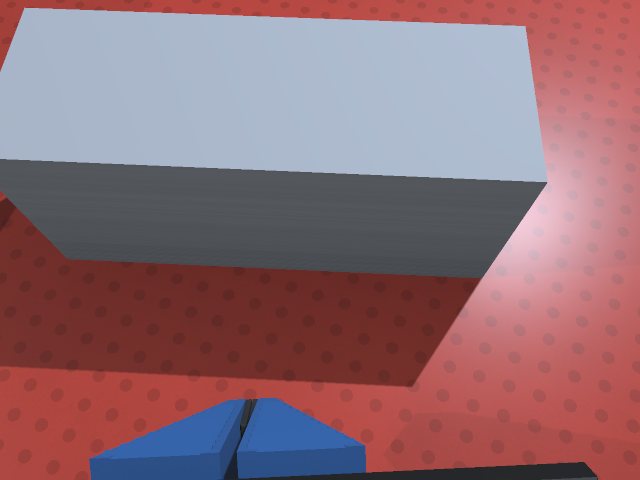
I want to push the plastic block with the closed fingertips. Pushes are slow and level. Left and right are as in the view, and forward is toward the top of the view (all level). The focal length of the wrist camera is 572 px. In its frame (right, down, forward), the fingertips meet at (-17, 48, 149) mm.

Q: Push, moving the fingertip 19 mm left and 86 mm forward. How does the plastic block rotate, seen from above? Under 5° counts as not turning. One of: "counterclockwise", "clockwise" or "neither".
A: clockwise
